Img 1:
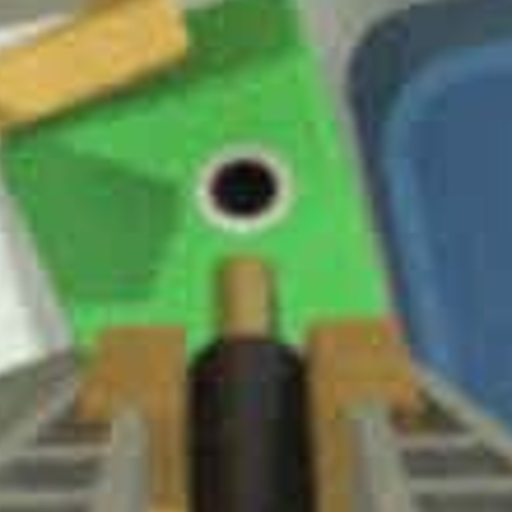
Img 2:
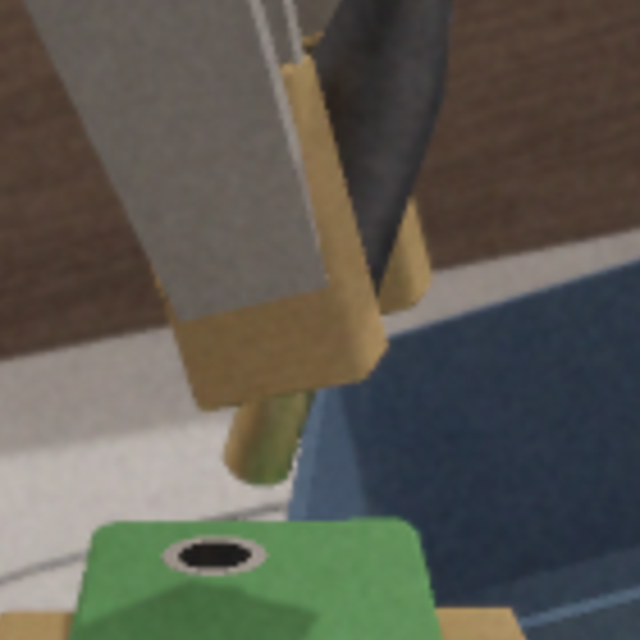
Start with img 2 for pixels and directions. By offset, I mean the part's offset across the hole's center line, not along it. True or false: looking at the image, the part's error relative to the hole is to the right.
True
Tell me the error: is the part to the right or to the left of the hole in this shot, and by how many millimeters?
To the right, 3.1 millimeters
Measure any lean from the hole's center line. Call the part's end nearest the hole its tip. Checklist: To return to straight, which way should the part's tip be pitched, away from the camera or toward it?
The tip should be pitched 7° toward the camera.
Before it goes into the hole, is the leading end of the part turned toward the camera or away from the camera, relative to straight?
away
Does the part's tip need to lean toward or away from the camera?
It needs to lean toward the camera.
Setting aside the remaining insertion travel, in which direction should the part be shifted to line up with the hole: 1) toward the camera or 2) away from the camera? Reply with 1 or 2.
2
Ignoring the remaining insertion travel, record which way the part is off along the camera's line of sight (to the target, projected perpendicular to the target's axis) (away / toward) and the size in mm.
Toward, 1.5 mm
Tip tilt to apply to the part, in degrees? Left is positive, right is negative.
-16°
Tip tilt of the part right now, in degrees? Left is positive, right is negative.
+16°
